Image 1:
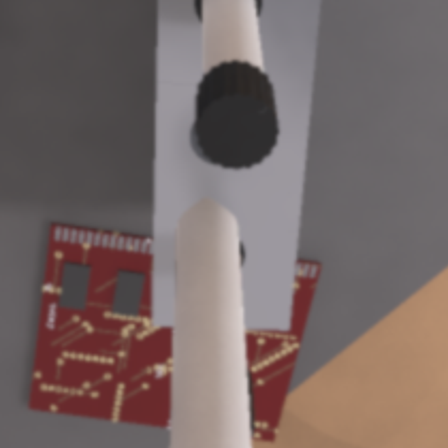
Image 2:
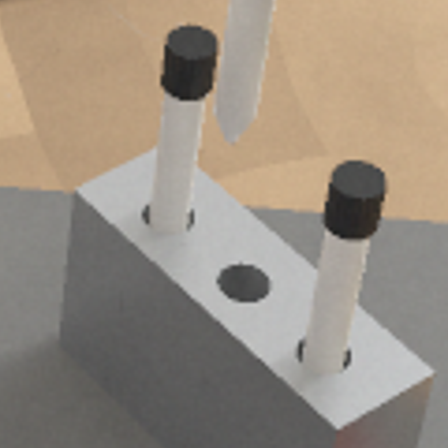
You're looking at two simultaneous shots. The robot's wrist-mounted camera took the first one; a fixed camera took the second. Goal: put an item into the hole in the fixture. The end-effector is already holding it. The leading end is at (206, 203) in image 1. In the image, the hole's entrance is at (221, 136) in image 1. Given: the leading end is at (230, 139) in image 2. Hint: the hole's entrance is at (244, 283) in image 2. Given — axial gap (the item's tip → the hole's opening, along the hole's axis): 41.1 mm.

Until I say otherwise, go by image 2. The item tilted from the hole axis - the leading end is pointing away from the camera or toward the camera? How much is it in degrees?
0°
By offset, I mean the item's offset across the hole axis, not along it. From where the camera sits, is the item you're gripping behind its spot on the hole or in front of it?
Behind
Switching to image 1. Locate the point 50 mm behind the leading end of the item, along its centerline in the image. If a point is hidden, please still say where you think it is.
(209, 401)
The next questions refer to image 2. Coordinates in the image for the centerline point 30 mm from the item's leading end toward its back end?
(246, 37)
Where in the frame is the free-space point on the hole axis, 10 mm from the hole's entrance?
(249, 252)
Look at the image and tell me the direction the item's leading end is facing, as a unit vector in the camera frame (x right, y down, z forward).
[0.02, 0.72, 0.69]
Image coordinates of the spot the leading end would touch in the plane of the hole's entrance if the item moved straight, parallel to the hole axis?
(210, 269)
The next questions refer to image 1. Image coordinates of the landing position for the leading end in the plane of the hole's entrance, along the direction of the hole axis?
(205, 98)
